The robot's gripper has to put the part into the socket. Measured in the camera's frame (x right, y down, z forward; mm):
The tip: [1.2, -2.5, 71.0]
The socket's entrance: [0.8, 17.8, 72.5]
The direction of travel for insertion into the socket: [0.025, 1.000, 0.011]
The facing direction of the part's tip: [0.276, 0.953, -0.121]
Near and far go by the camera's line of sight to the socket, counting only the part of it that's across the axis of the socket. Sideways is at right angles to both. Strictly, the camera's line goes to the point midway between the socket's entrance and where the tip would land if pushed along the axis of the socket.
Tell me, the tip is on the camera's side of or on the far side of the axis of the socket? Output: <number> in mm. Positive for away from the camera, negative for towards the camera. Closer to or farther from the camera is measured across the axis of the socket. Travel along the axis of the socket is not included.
-1
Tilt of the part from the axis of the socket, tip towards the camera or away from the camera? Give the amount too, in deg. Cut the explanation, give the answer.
towards, 8°
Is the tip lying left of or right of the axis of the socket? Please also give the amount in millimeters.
right, 1 mm
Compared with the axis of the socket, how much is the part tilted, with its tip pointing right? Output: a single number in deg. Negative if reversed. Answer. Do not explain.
15
